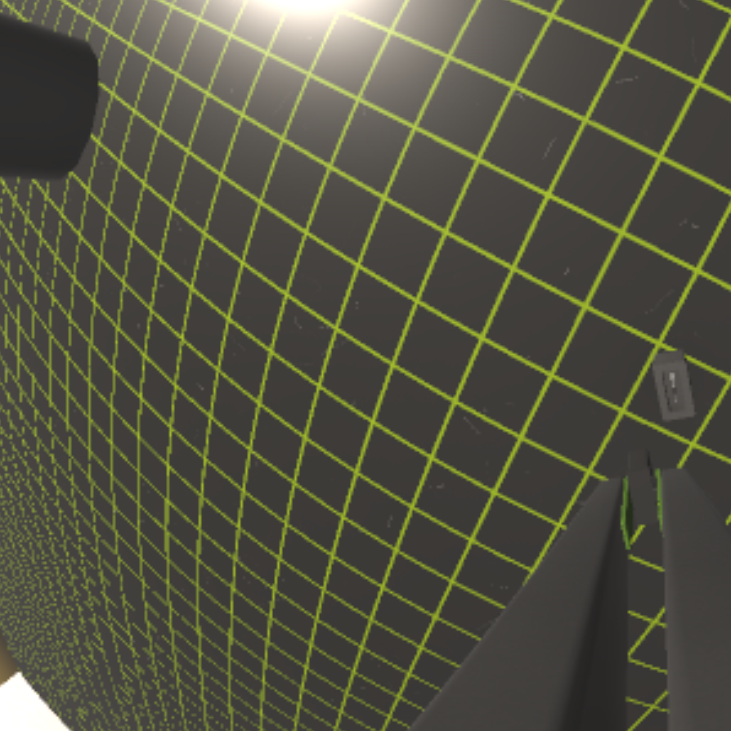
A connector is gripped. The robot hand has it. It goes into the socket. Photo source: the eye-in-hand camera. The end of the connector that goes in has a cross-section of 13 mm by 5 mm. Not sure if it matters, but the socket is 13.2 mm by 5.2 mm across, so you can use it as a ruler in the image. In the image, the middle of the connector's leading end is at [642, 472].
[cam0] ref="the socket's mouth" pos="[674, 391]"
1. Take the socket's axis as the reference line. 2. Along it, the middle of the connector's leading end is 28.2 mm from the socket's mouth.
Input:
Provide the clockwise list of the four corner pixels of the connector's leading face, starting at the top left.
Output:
[628, 451], [647, 448], [656, 492], [637, 495]
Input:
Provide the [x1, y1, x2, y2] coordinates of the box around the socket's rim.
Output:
[661, 369, 686, 413]
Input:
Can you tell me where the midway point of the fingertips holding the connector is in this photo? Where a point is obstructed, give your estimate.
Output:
[645, 483]
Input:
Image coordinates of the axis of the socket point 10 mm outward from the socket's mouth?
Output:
[674, 403]
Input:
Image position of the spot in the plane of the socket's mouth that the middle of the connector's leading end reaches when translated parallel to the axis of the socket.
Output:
[647, 429]
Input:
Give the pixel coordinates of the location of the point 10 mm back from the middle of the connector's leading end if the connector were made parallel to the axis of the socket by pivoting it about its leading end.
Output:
[640, 491]
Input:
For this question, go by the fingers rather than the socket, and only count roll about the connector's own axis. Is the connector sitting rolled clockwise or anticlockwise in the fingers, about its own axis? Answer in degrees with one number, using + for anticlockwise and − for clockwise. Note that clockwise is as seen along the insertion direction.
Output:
0
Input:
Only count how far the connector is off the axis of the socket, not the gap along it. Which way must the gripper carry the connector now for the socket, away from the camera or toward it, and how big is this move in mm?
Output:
Toward the camera, 12.9 mm.
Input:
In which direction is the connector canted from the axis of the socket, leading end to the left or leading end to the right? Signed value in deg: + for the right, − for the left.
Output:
-3
